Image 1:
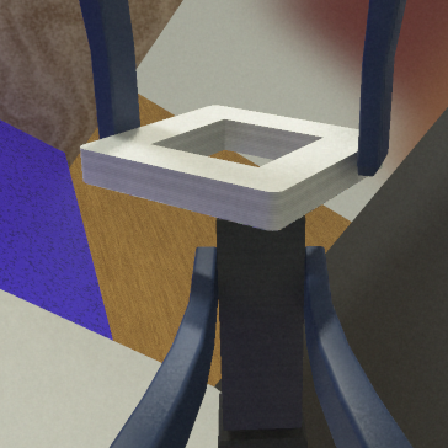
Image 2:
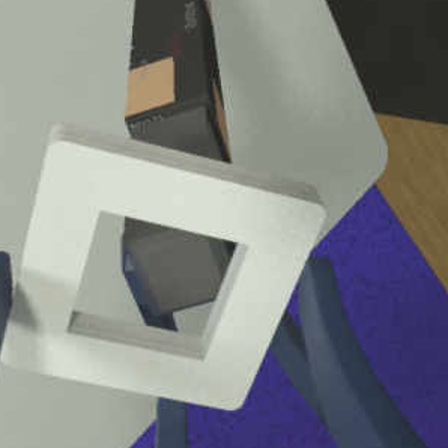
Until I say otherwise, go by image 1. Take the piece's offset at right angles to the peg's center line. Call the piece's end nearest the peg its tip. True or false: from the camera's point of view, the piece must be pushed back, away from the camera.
False
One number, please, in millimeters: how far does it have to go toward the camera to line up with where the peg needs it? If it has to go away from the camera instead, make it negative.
+4 mm
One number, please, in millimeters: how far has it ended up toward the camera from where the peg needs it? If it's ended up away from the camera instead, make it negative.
-4 mm
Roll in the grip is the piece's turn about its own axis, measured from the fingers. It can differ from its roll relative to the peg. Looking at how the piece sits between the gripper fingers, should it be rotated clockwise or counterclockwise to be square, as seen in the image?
Counterclockwise
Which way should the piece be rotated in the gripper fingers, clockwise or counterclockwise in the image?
Counterclockwise
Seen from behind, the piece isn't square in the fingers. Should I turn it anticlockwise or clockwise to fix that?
anticlockwise
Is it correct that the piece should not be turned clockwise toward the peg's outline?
Yes
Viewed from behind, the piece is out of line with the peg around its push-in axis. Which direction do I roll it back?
Counterclockwise
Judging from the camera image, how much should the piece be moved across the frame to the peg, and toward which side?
3 mm toward the right
